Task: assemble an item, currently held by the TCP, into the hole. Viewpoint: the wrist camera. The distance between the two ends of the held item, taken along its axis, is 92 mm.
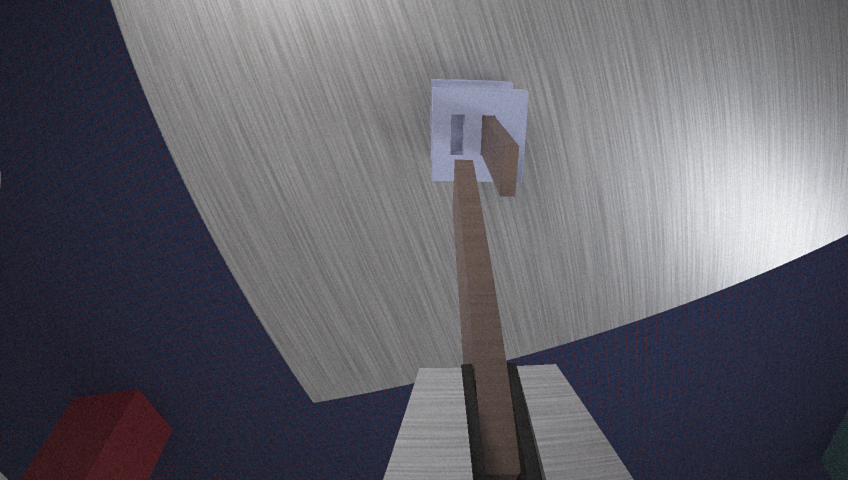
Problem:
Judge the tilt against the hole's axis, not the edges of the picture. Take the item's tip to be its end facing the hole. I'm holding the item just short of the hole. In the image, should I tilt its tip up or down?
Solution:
Down
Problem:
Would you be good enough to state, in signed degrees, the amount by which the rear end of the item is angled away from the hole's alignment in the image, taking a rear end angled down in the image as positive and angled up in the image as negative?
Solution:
+11°
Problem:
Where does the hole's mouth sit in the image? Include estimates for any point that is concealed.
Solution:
(457, 134)
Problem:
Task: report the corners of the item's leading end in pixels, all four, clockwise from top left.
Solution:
(454, 159), (472, 159), (469, 211), (452, 211)
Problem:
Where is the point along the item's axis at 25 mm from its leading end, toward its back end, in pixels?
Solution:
(468, 236)
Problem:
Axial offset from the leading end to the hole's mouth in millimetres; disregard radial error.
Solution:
Hard to tell from nearly end-on: probably 57 to 79 mm. A look from the side would settle it.
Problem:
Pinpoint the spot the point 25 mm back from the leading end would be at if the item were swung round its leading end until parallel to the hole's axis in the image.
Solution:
(470, 219)
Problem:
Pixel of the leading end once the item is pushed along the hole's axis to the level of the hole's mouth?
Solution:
(449, 133)
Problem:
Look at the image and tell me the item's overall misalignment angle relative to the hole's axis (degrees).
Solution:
11
